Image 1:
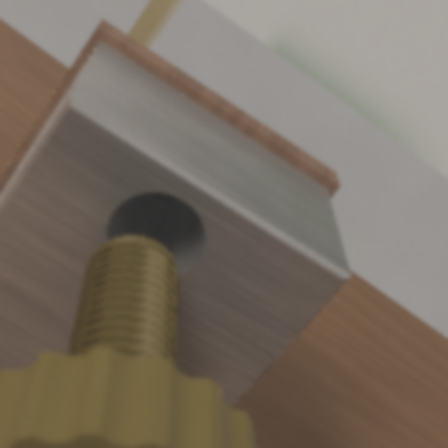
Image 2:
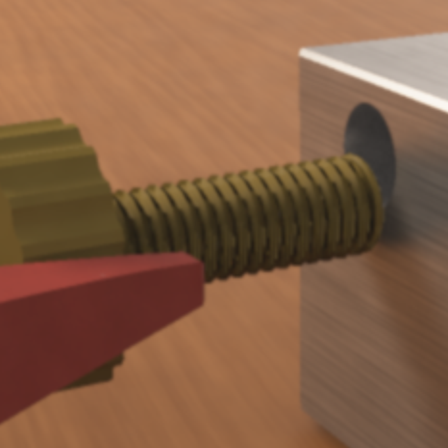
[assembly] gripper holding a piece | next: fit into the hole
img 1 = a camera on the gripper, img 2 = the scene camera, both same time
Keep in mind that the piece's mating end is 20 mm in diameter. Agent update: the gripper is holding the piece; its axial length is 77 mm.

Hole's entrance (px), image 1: x=155, y=237
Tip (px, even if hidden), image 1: x=132, y=273
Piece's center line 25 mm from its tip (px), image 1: x=123, y=343
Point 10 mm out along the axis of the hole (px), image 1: x=151, y=260
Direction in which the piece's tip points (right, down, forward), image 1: [0.05, -0.33, 0.94]
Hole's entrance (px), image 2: x=369, y=157
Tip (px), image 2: x=358, y=203
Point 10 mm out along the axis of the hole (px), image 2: x=323, y=163
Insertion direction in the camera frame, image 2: [0.91, -0.17, 0.39]
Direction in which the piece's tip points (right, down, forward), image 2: [0.89, -0.19, 0.42]
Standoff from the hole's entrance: 2.3 mm
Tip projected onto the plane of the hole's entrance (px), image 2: x=369, y=202
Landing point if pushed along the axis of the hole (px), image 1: x=133, y=268

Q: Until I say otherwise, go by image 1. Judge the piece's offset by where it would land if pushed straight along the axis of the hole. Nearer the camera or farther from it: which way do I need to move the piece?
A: Nearer the camera.

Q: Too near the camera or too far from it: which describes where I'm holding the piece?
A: Too far from it.

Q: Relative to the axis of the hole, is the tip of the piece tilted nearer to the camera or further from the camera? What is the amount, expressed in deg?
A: 1 degree nearer

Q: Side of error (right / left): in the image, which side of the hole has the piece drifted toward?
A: Left

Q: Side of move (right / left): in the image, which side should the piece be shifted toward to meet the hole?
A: Right
